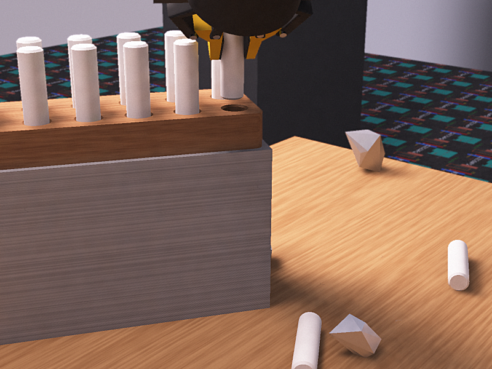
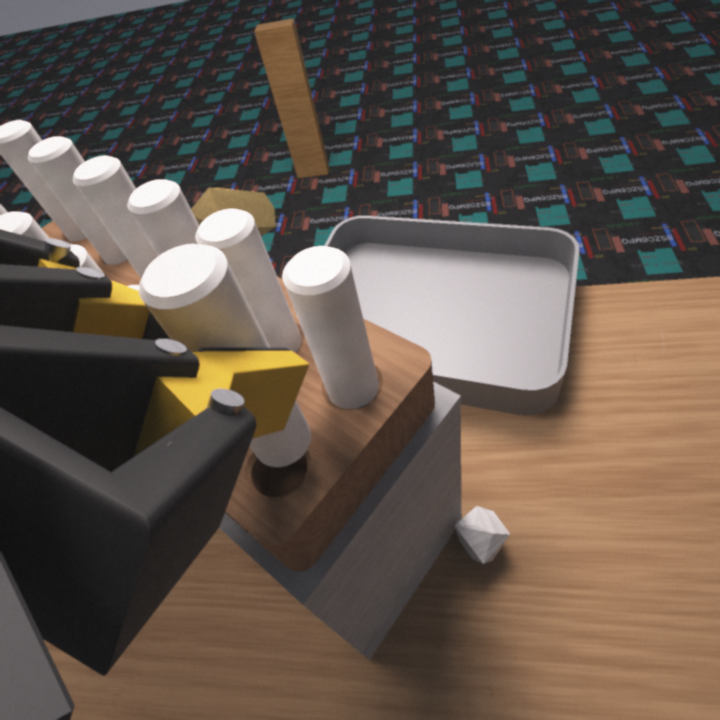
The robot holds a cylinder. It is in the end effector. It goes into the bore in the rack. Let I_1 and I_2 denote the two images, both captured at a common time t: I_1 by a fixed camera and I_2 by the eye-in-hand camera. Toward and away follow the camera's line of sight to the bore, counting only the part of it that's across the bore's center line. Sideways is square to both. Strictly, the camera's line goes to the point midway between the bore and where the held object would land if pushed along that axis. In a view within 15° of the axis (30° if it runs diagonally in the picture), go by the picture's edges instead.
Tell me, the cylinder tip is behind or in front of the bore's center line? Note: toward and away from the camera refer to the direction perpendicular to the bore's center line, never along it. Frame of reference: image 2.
Behind
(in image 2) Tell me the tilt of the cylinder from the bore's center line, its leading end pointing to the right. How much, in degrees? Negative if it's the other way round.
0
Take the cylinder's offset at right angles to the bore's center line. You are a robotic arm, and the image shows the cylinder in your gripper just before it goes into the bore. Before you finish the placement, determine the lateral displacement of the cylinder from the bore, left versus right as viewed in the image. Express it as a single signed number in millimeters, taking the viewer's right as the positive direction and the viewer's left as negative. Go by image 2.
+5 mm
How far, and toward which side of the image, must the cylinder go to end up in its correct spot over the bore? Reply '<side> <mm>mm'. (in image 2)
left 5mm
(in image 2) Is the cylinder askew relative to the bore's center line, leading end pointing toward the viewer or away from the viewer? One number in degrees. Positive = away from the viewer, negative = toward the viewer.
0
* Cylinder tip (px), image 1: [232, 97]
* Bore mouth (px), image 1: [234, 107]
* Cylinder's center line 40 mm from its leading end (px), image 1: [231, 40]
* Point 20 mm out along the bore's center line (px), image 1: [234, 79]
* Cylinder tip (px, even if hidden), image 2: [283, 442]
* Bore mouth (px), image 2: [277, 467]
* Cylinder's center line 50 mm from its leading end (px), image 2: [210, 320]
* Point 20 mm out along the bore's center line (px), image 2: [253, 432]
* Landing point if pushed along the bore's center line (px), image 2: [290, 452]
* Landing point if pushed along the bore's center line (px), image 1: [232, 105]
